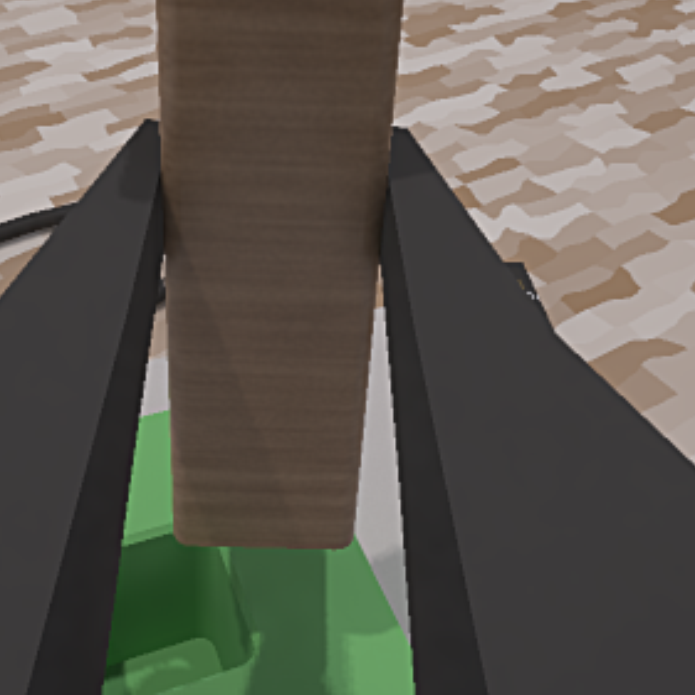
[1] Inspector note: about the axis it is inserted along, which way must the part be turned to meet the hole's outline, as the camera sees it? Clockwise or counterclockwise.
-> counterclockwise
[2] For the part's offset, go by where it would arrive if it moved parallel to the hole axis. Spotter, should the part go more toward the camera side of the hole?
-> Yes
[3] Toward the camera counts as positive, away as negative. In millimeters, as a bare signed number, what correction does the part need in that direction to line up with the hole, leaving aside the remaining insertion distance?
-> 4
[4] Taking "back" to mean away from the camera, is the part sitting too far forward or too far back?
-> too far back
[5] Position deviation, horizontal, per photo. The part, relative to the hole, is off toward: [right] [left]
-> Right
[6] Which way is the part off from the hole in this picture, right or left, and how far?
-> Right, 16 mm
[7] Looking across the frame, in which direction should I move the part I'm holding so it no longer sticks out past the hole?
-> To the left.
